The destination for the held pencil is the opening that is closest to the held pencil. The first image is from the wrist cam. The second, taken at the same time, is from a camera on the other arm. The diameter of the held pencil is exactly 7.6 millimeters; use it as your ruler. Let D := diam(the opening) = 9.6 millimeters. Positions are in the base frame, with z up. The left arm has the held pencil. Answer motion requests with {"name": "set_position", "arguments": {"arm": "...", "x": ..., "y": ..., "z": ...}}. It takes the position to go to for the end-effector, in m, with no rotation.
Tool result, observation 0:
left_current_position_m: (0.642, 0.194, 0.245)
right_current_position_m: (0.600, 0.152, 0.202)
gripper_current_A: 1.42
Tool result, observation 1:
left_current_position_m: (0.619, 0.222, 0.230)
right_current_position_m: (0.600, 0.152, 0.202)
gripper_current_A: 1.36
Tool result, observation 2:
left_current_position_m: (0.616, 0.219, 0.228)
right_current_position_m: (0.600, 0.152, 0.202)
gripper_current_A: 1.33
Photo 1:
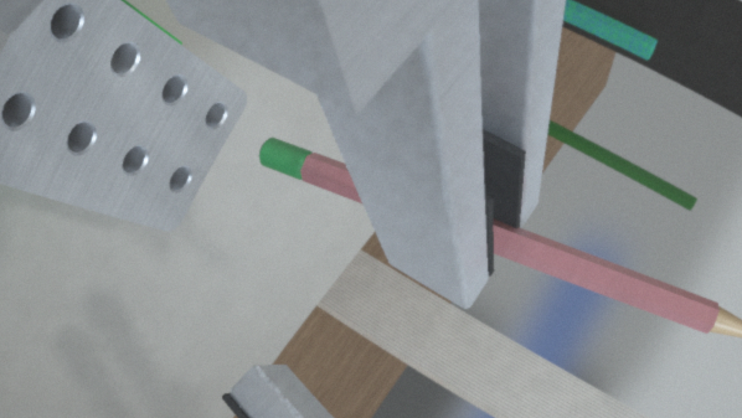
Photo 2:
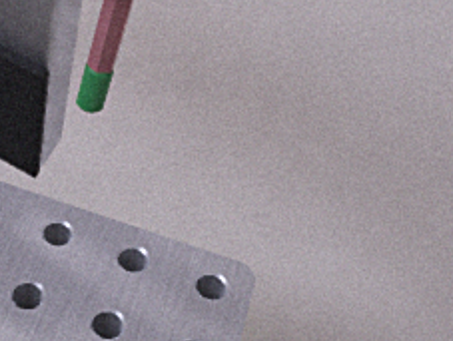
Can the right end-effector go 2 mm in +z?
{"name": "set_position", "arguments": {"arm": "right", "x": 0.600, "y": 0.152, "z": 0.204}}
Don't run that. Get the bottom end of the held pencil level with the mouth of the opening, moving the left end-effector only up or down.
{"name": "set_position", "arguments": {"arm": "left", "x": 0.616, "y": 0.219, "z": 0.167}}
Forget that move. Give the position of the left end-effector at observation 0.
(0.642, 0.194, 0.245)
